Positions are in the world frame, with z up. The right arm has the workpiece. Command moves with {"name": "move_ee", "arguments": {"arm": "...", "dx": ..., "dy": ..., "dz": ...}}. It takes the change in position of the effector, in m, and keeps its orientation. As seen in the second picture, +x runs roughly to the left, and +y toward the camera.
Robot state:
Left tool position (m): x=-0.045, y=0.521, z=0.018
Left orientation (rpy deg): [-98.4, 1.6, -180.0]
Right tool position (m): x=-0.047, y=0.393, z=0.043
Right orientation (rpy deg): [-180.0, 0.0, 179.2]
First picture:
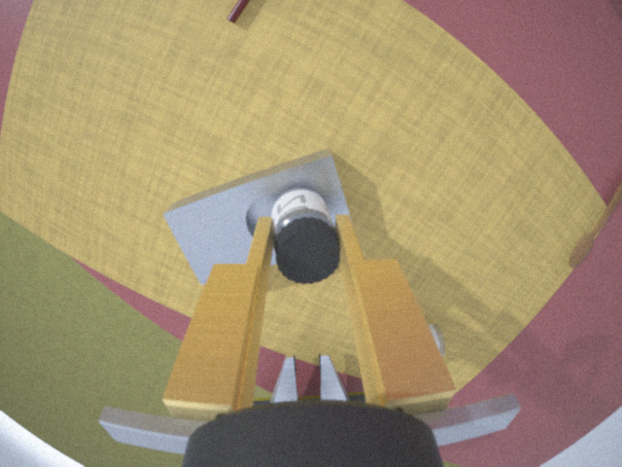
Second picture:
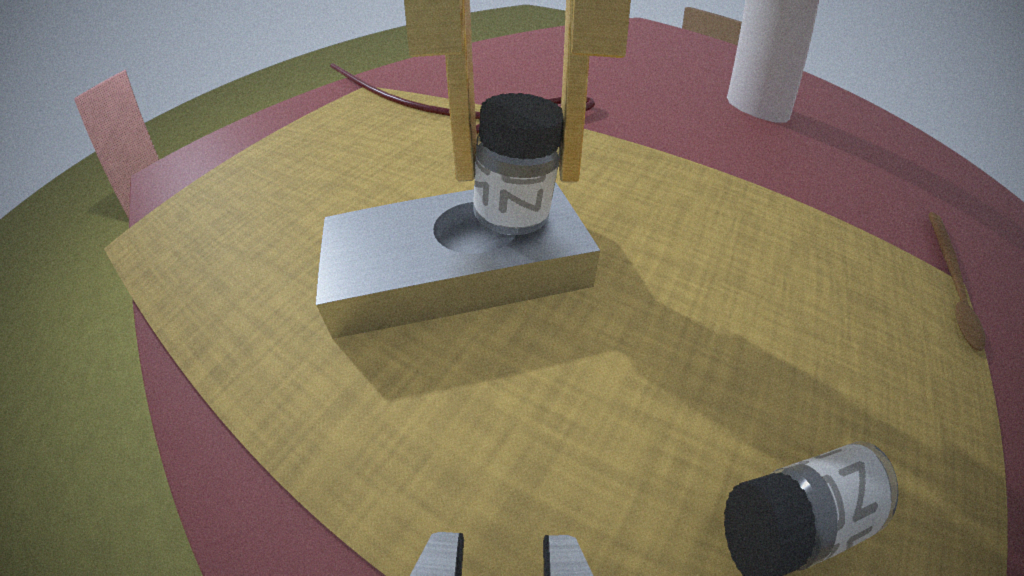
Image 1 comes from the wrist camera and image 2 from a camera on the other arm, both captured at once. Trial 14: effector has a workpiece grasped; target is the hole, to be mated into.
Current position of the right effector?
x=-0.047, y=0.393, z=0.043

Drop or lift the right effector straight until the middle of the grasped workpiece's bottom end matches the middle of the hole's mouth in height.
{"name": "move_ee", "arguments": {"arm": "right", "dx": 0.000, "dy": 0.000, "dz": -0.002}}

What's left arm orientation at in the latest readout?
[-98.4, 1.6, -180.0]
